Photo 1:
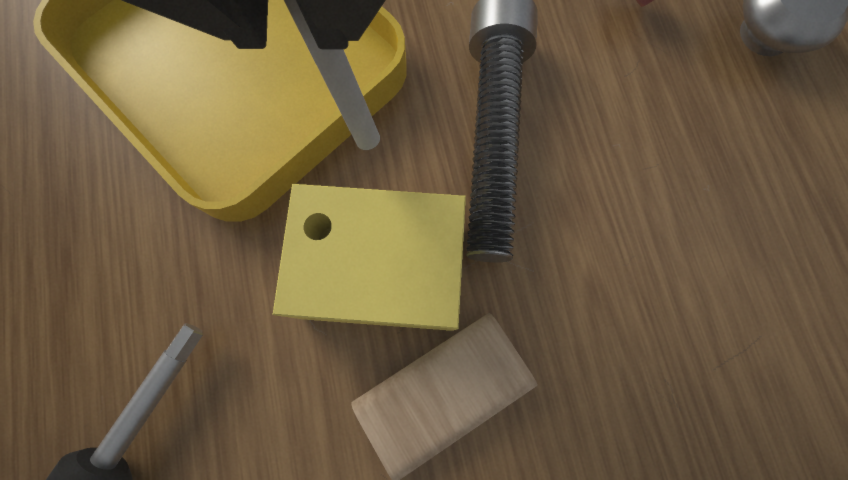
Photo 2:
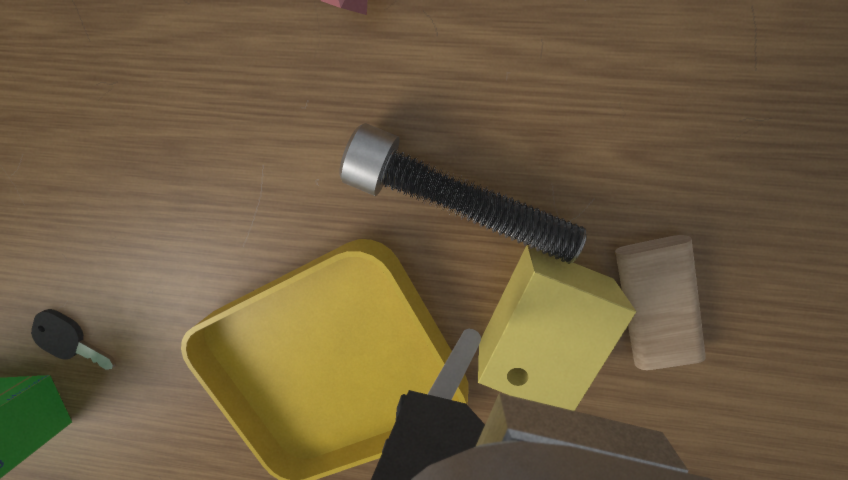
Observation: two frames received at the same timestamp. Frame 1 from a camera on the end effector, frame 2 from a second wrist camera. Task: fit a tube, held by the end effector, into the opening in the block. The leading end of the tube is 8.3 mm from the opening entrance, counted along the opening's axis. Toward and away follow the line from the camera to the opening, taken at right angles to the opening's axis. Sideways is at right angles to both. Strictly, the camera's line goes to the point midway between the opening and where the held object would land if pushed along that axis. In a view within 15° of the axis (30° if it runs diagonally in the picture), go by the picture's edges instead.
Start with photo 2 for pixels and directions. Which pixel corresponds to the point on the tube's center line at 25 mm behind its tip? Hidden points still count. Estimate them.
[447, 382]
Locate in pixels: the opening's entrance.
[517, 376]
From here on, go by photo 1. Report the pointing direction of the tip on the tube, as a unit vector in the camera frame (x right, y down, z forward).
[0.18, 0.44, 0.88]
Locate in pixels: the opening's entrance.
[317, 226]
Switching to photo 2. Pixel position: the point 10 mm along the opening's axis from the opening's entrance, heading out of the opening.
[519, 393]
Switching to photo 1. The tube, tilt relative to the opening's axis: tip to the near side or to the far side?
near side
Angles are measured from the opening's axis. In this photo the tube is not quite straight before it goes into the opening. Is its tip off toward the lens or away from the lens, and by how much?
Toward the lens, 16.9°
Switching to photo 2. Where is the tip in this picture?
[471, 337]
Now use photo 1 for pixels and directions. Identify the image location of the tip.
[368, 140]
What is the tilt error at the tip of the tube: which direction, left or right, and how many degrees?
Right, 2.5°
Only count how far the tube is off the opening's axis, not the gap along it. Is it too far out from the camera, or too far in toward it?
Too far out from the camera, 13.1 mm.
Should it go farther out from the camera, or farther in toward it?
Farther in toward the camera, 13.1 mm.
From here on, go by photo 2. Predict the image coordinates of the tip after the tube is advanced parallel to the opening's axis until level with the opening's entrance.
[472, 325]
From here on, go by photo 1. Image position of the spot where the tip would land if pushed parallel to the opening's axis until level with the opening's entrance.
[371, 152]
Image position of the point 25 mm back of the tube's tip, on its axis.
[336, 72]
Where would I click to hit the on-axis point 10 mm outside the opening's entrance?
[308, 217]
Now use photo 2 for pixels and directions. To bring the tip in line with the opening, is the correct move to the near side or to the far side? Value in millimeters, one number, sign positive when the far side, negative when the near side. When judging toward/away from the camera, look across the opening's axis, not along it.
22.7
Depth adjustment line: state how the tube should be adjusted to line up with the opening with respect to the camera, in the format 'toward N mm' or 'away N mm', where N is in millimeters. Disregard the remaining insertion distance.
away 22.7 mm
